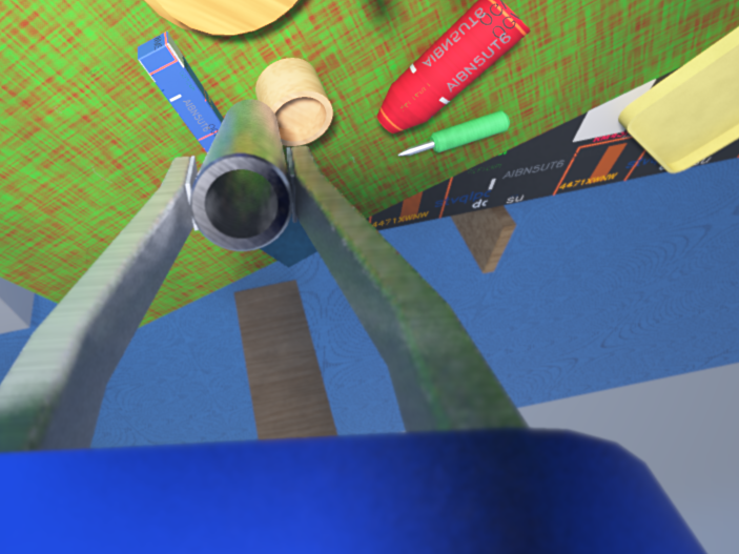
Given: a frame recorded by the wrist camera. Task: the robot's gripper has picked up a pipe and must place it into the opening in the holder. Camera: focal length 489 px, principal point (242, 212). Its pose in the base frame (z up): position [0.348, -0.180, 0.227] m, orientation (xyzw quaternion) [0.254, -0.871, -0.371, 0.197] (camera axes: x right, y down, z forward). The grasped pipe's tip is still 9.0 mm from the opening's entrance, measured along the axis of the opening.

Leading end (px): (250, 127)

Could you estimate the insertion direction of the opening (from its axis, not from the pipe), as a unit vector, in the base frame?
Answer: [0.00, 0.00, -1.00]
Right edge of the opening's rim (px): (325, 111)

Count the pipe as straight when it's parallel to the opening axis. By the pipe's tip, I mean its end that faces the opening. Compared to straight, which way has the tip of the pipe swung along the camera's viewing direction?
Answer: Away from the camera

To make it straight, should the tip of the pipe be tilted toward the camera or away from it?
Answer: The tip should be tilted 31.7° toward the camera.
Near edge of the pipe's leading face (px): (241, 100)
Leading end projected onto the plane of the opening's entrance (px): (247, 116)

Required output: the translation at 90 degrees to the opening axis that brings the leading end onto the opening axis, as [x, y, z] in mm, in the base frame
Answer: [-26.4, -12.2, 0.0]

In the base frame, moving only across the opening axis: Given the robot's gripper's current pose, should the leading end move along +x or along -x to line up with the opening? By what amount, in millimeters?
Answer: 26 mm -x

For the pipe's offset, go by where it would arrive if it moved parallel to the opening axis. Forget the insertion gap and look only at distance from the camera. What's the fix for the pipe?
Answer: Move it away from the camera.

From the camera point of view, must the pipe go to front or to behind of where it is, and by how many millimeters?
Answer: To behind, 14 mm

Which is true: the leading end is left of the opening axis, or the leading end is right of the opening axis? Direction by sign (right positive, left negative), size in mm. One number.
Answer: -26

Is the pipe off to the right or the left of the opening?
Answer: It's off to the left.
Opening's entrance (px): (299, 120)
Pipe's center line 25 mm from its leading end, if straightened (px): (258, 159)

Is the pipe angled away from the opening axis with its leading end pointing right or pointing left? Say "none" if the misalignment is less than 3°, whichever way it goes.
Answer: none

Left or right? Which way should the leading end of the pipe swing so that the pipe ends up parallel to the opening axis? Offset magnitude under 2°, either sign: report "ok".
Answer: ok

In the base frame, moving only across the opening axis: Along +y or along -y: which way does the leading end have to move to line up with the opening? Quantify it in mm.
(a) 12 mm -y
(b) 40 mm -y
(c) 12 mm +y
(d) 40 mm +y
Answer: a
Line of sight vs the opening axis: 41.3°
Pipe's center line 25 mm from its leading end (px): (249, 135)
